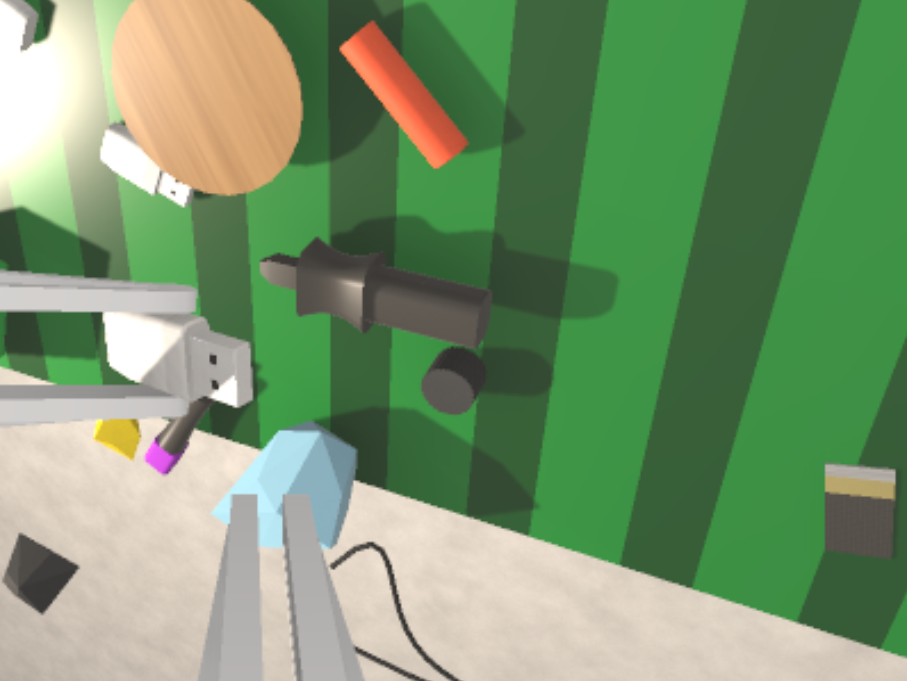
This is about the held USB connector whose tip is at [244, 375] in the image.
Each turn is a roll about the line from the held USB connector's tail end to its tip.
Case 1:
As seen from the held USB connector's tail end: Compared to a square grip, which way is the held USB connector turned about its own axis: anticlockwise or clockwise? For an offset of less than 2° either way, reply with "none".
clockwise
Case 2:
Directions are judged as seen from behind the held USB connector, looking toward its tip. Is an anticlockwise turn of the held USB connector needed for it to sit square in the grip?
yes
